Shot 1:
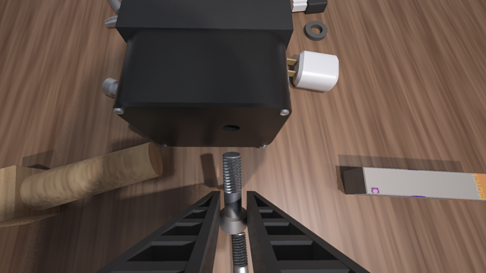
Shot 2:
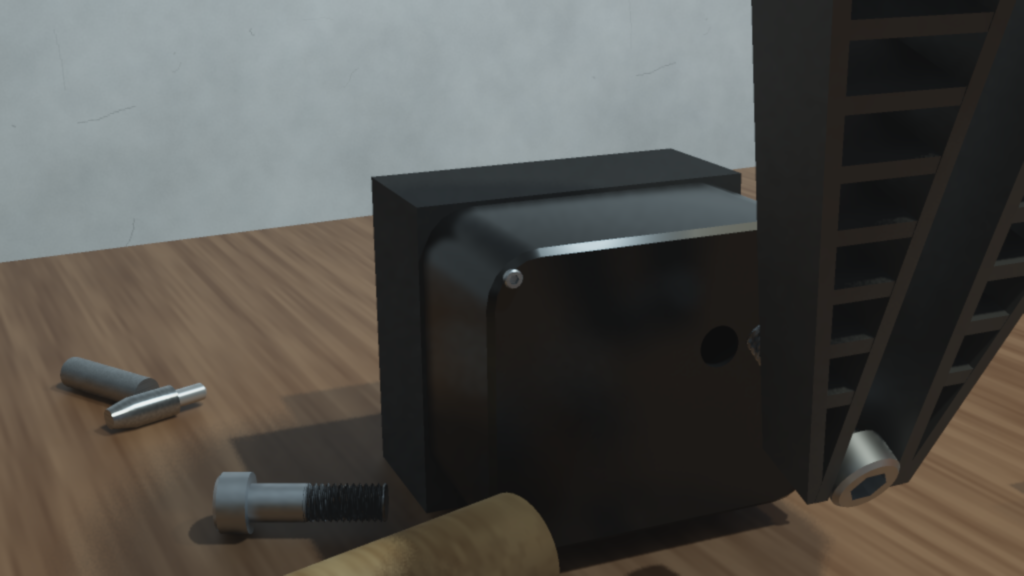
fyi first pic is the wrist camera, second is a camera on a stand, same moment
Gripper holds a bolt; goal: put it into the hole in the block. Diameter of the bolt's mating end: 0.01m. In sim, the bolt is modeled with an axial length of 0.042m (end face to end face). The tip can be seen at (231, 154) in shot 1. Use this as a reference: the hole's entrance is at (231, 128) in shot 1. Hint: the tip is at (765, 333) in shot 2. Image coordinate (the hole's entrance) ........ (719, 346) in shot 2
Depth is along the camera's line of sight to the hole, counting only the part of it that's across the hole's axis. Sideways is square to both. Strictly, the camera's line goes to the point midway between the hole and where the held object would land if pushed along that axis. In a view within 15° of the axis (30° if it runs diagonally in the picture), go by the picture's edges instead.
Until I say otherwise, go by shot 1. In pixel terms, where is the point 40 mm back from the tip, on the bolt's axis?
(233, 222)
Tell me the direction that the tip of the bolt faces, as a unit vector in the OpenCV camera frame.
[-0.02, -0.98, -0.20]
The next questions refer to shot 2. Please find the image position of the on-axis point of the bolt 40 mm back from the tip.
(861, 477)
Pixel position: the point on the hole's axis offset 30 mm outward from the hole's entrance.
(793, 390)
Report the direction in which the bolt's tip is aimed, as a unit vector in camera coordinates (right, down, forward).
[-0.37, -0.70, 0.61]
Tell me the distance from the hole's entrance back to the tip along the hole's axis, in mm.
18 mm
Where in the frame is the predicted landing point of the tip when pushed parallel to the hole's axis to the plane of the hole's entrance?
(722, 310)
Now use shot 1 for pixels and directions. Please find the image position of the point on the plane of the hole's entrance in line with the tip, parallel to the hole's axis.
(231, 122)
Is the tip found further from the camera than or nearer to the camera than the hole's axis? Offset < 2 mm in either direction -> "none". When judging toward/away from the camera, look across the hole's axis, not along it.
Nearer
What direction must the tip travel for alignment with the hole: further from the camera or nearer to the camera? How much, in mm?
Further, 9 mm
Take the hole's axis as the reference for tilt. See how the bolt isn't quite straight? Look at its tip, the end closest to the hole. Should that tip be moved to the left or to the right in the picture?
Right
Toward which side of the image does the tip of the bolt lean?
Left
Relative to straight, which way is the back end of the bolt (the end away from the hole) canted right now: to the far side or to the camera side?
Far side
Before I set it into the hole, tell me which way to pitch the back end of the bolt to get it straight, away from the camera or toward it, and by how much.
Toward the camera by 30°
